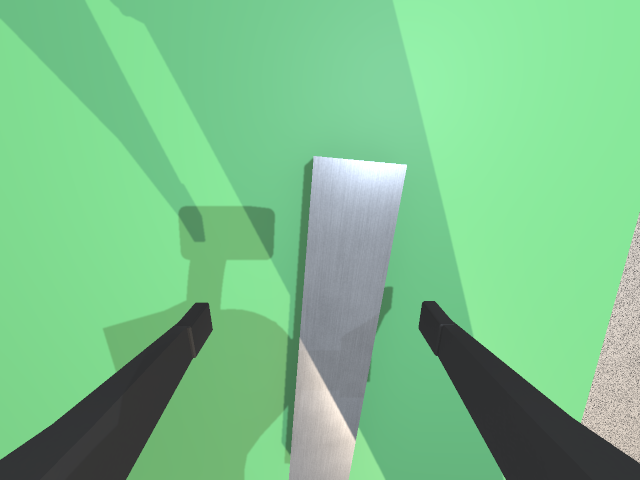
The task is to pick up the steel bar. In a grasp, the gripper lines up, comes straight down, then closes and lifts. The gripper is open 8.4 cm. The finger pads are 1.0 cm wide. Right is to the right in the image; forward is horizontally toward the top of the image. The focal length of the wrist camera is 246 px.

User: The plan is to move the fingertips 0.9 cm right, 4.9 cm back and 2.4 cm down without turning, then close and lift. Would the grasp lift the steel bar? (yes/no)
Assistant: yes
